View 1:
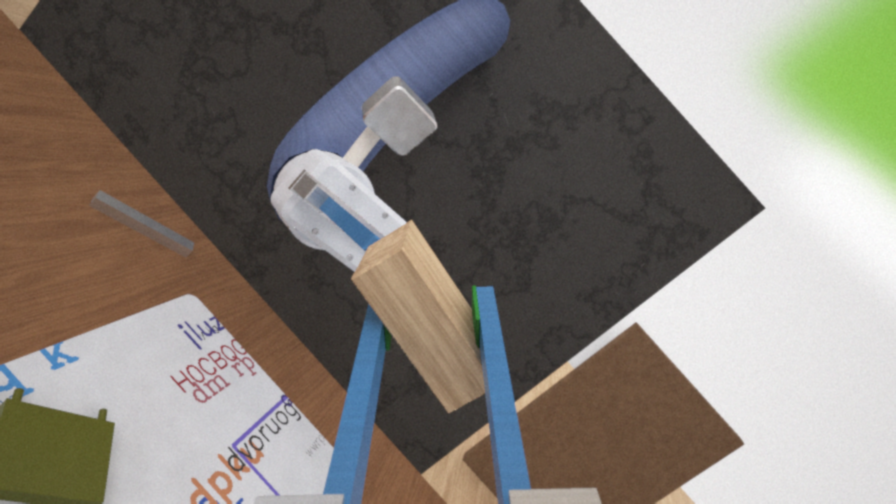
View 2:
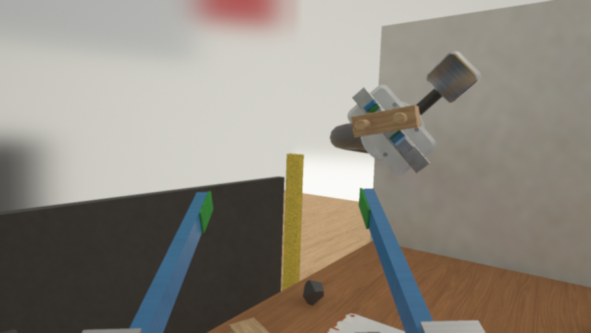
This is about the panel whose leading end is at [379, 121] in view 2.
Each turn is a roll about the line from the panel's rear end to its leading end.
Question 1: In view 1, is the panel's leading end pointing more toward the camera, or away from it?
away

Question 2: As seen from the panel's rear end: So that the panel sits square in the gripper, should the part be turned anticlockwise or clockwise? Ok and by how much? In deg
31 degrees clockwise

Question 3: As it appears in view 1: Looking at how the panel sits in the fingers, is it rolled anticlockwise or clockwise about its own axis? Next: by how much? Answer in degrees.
31 degrees anticlockwise

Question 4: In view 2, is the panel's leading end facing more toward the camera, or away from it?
toward

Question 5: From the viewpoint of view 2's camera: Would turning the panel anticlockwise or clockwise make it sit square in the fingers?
anticlockwise
